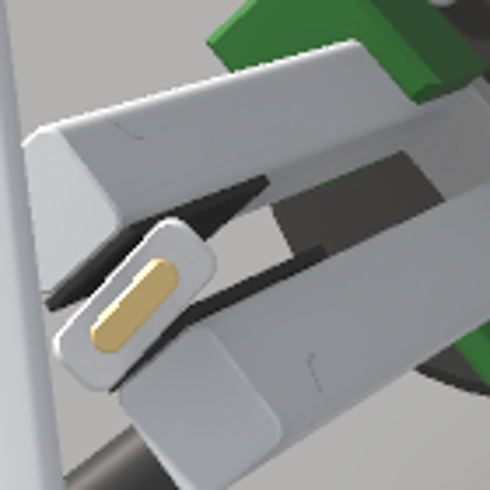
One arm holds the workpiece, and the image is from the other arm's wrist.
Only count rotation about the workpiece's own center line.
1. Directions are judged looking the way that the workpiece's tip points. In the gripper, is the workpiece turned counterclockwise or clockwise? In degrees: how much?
Clockwise, 9°
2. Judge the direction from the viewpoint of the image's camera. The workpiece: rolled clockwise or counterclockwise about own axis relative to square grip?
Counterclockwise
